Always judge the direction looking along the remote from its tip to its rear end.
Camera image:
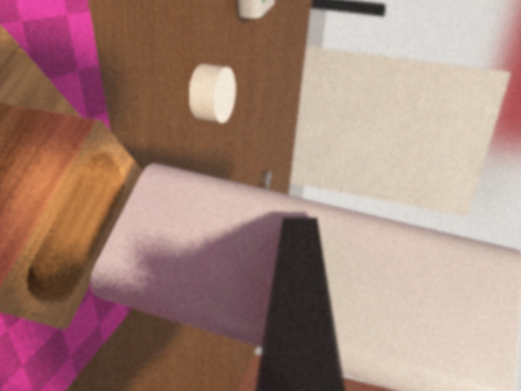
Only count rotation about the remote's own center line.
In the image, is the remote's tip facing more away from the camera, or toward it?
away
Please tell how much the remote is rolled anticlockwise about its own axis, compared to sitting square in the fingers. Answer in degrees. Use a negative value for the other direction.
-14
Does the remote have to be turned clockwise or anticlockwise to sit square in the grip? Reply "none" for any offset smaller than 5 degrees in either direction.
anticlockwise
